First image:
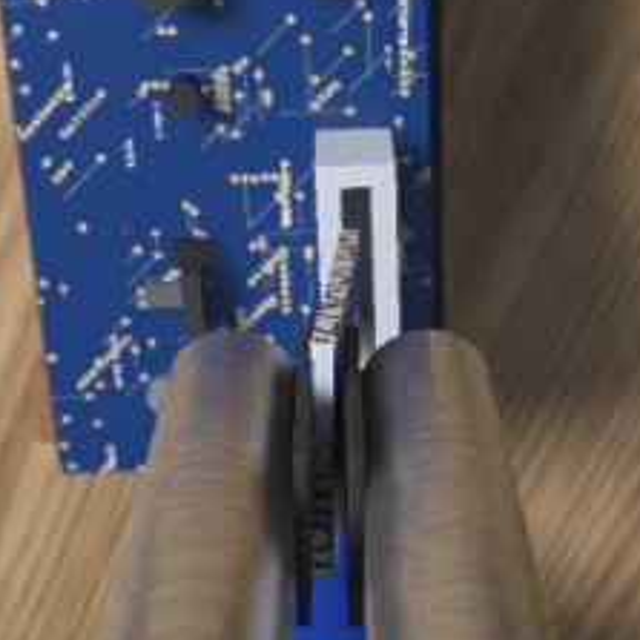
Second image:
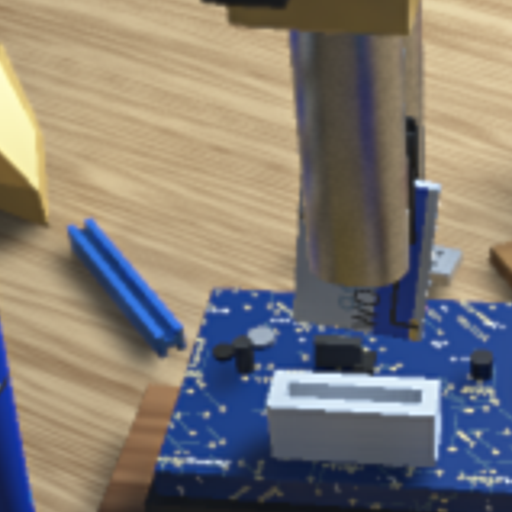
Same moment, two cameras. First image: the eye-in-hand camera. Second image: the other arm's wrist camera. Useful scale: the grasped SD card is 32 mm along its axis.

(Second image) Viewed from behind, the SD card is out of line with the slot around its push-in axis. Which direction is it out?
Clockwise
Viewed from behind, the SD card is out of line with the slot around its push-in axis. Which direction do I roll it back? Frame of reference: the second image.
Counterclockwise
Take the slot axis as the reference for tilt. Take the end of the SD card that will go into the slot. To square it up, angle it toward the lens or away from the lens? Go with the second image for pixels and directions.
Away from the lens
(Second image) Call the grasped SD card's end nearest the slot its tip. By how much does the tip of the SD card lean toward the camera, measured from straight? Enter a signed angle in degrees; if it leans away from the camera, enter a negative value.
4°
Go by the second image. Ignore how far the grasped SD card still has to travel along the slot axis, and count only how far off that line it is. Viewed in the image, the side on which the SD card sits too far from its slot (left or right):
Right
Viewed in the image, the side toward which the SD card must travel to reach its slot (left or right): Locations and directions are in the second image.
Left
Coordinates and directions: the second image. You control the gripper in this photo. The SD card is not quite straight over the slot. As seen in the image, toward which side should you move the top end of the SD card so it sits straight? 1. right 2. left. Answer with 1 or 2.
2
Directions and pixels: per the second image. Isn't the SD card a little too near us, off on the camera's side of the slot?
No
